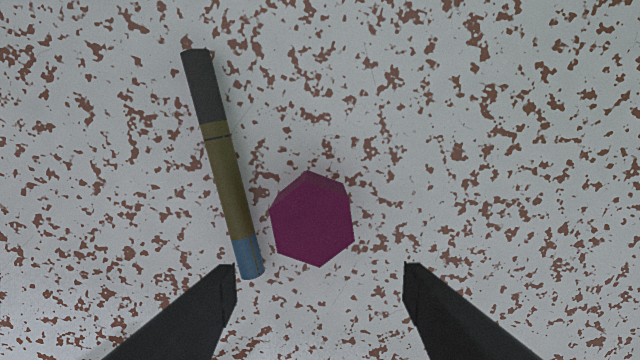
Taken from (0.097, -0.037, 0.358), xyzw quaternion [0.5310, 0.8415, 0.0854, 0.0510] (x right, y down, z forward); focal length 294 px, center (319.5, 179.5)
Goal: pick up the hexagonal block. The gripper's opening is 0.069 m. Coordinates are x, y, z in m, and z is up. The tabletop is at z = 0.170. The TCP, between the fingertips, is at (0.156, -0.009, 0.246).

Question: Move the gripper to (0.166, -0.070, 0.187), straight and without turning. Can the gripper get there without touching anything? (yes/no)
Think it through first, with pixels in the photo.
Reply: Path of the gripper's tip: (319, 281) to (220, 202)
Height above the table: 0.076 m to 0.017 m
After 0.058 m, a finger hits the hexagonal block at (310, 237).
Answer: no

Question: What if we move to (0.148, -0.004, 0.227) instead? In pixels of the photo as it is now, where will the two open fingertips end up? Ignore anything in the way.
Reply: (263, 252) and (408, 251)

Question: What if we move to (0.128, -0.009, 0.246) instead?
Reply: (262, 225) and (435, 224)

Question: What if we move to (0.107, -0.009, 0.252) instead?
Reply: (282, 180) and (470, 179)

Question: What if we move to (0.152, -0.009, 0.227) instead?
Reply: (250, 254) and (395, 253)

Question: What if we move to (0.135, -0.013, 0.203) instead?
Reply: (265, 205) and (392, 204)

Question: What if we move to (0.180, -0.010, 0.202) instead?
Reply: (239, 273) and (359, 272)

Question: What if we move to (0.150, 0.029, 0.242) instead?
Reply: (324, 299) and (482, 298)

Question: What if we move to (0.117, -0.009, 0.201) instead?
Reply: (286, 178) and (413, 177)
